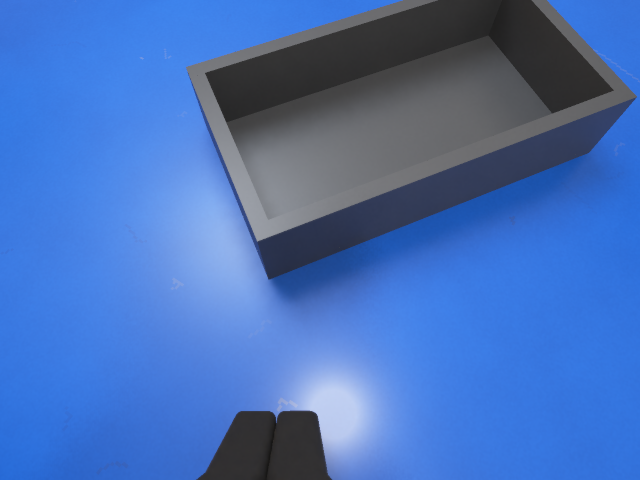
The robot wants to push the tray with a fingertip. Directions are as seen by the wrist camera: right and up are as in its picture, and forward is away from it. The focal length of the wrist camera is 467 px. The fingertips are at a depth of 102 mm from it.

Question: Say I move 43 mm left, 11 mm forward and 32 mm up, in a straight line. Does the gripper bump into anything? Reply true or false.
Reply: false

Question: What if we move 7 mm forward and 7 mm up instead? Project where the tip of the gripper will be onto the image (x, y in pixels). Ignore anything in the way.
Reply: (279, 392)
